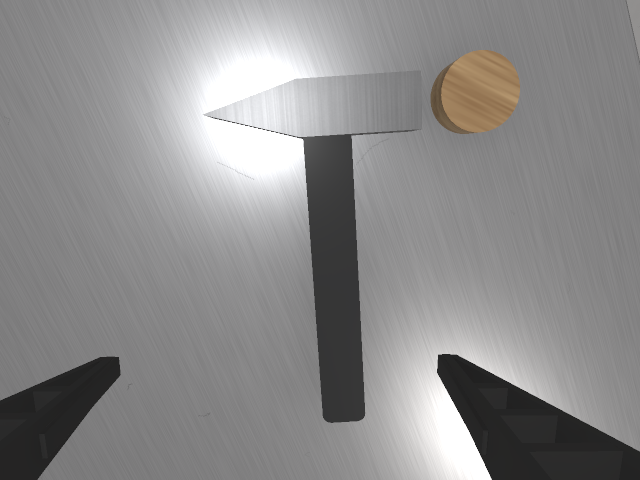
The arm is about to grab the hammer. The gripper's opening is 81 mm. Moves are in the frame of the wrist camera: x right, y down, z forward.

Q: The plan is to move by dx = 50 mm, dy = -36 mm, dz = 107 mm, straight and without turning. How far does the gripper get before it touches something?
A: All the way
